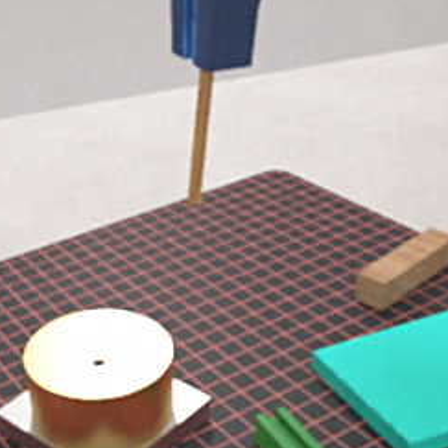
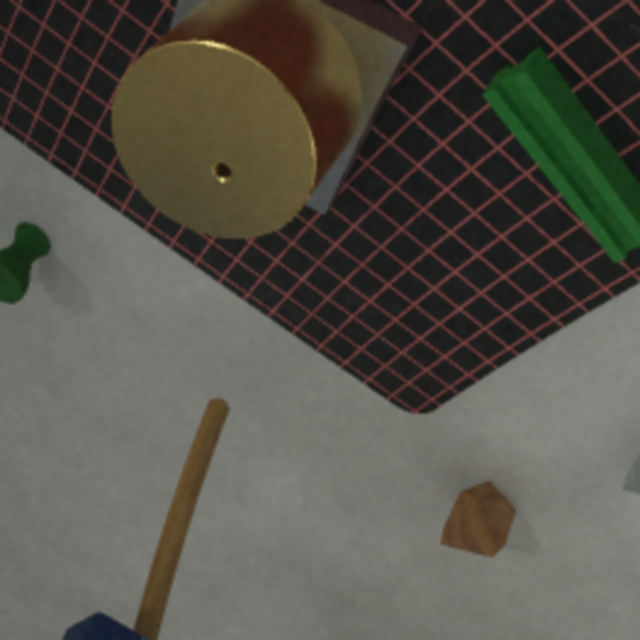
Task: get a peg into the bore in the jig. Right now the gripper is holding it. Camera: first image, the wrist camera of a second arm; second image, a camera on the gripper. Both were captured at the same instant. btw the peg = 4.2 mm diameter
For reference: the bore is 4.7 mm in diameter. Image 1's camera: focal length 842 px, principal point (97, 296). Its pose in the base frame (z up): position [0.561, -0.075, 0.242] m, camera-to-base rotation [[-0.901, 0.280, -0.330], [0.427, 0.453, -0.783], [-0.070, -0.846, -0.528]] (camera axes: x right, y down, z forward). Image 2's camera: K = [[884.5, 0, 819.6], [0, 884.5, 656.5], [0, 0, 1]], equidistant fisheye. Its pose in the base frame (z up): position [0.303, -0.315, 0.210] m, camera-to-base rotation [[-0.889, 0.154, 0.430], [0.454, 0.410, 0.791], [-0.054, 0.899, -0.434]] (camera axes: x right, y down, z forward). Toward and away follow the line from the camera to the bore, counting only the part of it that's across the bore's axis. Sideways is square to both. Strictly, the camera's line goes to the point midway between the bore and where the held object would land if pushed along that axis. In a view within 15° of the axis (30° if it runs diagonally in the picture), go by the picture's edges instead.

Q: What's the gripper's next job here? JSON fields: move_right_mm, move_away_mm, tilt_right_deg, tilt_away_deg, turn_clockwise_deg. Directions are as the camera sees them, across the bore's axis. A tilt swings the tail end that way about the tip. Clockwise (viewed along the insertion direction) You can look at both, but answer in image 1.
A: {"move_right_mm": -34.6, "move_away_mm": 8.1, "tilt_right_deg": -5, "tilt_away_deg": 2, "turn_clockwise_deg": 0}
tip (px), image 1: (193, 204)
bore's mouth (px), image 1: (98, 362)
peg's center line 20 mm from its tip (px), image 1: (199, 145)
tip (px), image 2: (220, 403)
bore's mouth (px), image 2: (222, 172)
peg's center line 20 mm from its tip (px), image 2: (184, 502)
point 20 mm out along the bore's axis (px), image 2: (179, 228)
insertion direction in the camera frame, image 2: [0.05, -0.90, 0.43]
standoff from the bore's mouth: 66 mm
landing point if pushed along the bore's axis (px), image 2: (358, 173)
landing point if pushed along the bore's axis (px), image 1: (195, 371)
